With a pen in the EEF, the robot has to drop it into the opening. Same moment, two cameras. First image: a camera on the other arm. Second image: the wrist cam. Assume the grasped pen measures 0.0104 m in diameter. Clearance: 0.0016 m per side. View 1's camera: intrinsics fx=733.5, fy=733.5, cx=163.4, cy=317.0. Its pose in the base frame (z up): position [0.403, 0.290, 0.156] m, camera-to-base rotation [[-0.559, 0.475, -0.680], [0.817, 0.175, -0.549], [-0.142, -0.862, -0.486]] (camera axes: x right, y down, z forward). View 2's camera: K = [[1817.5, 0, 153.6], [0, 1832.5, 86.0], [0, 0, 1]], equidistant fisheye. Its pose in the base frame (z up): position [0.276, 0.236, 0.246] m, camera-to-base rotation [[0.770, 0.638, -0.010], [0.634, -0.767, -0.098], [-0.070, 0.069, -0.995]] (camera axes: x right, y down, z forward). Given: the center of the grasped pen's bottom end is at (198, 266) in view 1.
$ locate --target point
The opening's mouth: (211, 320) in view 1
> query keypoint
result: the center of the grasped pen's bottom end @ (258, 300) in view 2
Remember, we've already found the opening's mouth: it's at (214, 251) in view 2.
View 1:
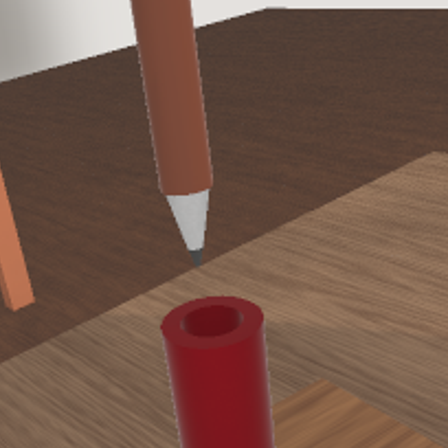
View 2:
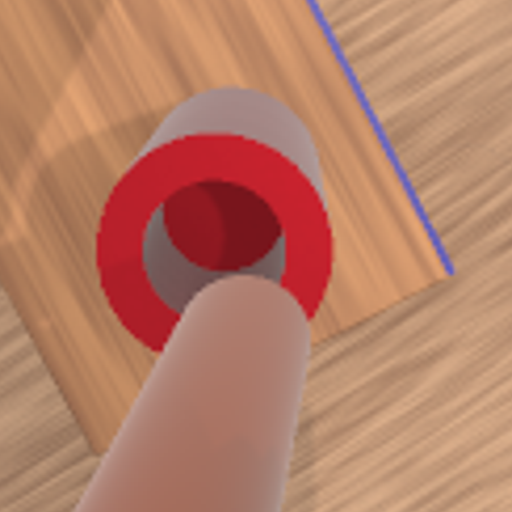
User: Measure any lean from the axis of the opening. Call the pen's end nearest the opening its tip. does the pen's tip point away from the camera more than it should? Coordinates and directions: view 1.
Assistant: no
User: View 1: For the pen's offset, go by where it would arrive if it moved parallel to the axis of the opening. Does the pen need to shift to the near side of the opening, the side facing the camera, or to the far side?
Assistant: far
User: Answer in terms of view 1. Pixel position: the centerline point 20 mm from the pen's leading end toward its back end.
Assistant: (184, 170)
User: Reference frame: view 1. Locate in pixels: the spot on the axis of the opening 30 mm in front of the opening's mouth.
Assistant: (195, 191)
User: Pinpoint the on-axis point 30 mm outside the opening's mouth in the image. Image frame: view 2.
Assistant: (200, 312)
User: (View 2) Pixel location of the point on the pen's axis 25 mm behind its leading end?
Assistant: (235, 365)
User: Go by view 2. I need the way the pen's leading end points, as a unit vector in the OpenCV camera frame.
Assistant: [0.12, -0.07, 0.99]
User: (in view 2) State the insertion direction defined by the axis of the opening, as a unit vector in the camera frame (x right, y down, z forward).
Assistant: [0.07, -0.07, 1.00]
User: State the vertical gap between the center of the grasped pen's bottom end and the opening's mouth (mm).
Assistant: 16
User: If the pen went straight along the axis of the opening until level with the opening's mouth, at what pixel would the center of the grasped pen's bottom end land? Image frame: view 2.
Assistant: (260, 270)
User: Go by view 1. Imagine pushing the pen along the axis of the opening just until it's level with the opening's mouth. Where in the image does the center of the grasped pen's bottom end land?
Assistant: (206, 332)
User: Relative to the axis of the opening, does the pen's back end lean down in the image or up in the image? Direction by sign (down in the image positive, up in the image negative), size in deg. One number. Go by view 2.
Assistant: 0.3
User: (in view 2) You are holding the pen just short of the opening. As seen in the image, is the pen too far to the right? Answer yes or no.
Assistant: Yes
